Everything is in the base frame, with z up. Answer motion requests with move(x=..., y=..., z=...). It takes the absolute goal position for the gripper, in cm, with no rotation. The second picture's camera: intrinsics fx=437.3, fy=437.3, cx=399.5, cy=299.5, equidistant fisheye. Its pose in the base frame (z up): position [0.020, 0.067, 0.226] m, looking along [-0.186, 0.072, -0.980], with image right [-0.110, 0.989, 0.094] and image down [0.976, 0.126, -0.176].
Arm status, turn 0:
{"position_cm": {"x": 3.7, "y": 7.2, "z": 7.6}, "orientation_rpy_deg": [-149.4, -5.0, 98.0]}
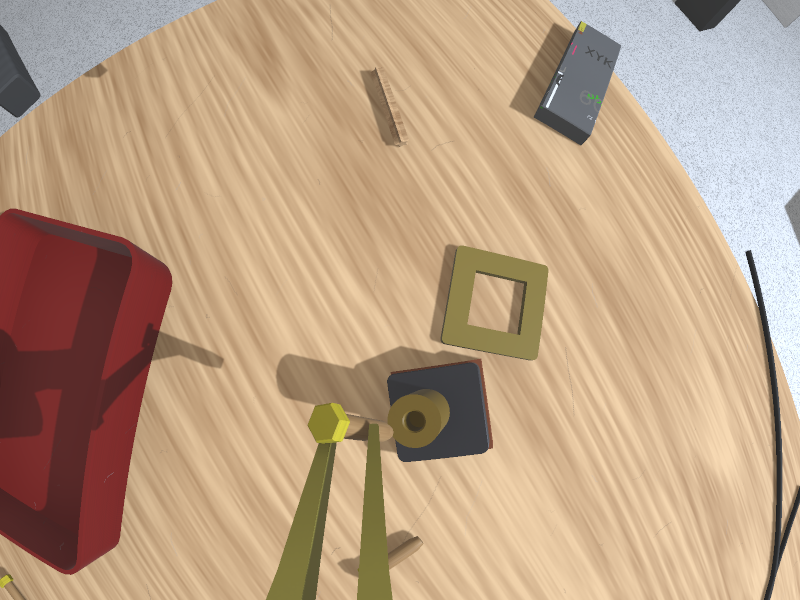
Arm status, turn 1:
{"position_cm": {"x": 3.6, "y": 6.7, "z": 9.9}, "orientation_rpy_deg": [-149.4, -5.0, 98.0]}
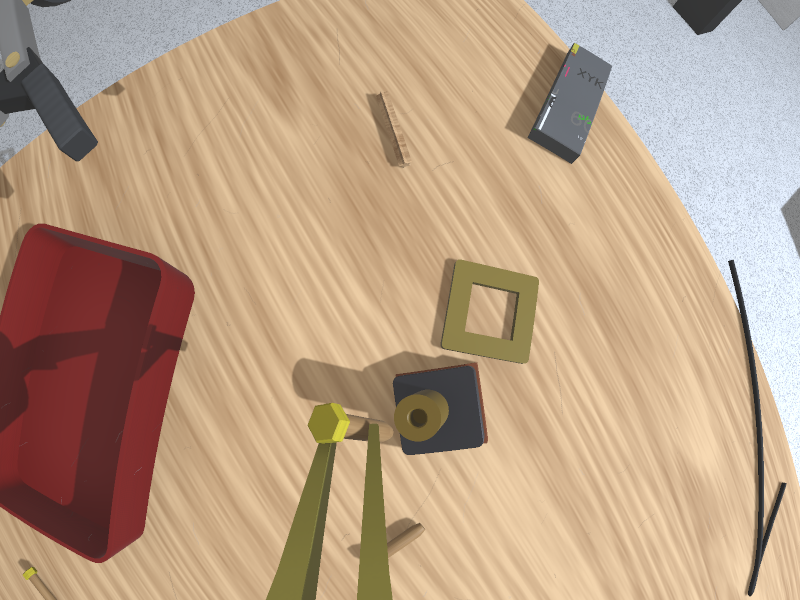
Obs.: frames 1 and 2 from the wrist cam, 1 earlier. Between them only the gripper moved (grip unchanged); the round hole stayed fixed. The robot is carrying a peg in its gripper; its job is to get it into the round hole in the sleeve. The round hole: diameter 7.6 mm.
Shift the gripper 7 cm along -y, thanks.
move(x=3.6, y=-0.3, z=9.9)
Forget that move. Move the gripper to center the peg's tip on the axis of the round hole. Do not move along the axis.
move(x=3.7, y=6.9, z=10.0)
